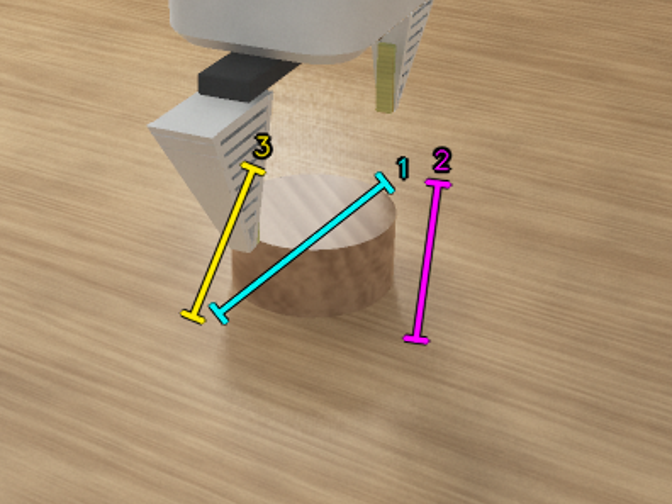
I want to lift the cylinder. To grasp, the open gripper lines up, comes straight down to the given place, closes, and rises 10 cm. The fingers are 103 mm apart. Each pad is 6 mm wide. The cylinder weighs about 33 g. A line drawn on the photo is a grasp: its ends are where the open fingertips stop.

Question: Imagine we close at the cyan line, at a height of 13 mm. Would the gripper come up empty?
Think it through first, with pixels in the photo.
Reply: Open fingertips: (218, 313) and (384, 182)
Way in: clear.
The fingers overlap it by 11 mm from their tips.
Width at the pads: 53 mm
Once gripped, the pads press on it head-on.
Weight: about 33 g
Center of mass: (312, 242), 0 mm horizontally from the middle of where it's gripped
The pads can hold that.
Answer: No.
